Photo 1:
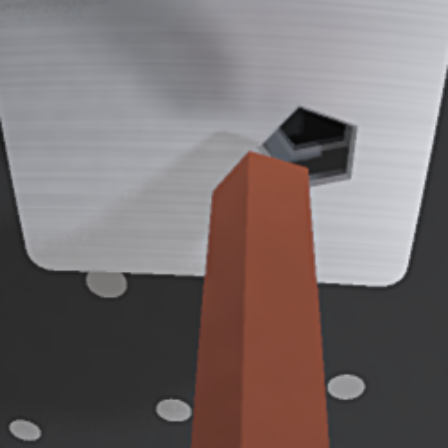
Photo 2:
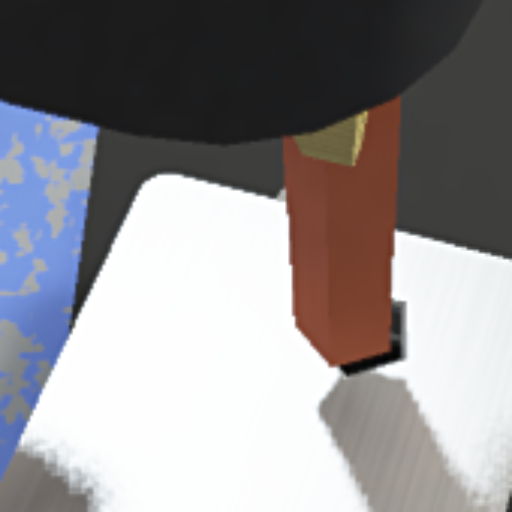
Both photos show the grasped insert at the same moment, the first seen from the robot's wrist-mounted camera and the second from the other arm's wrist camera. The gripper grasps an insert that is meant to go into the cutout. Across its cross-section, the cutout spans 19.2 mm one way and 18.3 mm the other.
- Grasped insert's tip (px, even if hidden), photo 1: (264, 189)
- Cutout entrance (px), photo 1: (310, 149)
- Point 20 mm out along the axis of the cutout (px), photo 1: (310, 204)
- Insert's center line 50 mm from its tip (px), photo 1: (264, 386)
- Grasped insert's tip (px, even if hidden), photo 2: (346, 328)
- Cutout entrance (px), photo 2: (361, 331)
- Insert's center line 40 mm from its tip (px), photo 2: (345, 198)
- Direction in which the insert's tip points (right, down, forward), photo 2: [-0.01, 0.58, 0.81]
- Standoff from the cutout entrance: 16.0 mm
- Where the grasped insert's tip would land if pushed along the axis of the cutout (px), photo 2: (347, 368)
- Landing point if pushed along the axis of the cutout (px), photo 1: (267, 146)
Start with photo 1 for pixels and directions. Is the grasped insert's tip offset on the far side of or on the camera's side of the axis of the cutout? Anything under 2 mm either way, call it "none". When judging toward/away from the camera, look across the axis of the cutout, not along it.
none
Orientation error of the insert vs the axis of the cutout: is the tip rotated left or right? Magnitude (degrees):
Left, 3°
